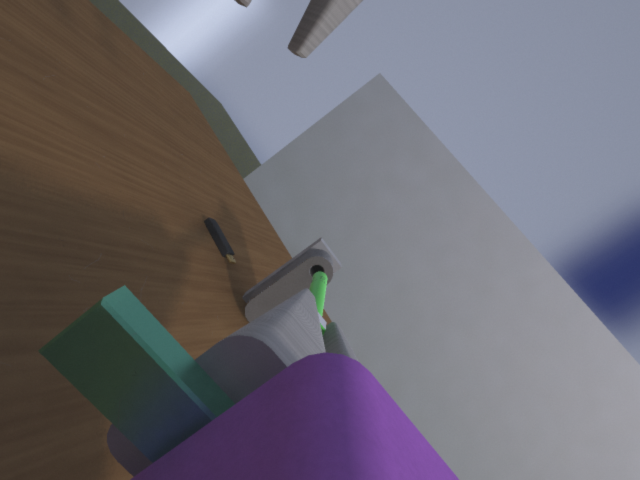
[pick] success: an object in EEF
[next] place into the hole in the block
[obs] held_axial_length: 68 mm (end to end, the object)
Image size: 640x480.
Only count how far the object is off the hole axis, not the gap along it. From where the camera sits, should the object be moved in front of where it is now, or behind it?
behind

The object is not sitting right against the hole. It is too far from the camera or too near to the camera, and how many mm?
Too near to the camera, by 4.9 mm.

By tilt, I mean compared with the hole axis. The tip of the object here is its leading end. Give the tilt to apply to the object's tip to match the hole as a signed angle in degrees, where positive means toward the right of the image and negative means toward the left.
-3°

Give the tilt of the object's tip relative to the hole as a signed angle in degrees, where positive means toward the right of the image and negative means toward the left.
+3°

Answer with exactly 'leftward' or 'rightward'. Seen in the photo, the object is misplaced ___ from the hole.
rightward
